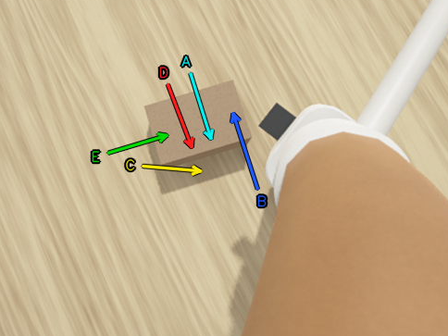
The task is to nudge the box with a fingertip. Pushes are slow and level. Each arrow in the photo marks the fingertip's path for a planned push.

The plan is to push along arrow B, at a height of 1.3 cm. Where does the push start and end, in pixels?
From [257, 188] to [233, 113]

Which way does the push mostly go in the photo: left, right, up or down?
up

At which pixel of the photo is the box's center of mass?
[198, 126]

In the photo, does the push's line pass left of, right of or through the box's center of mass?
Right of it

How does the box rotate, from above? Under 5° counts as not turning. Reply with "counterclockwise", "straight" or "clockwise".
counterclockwise
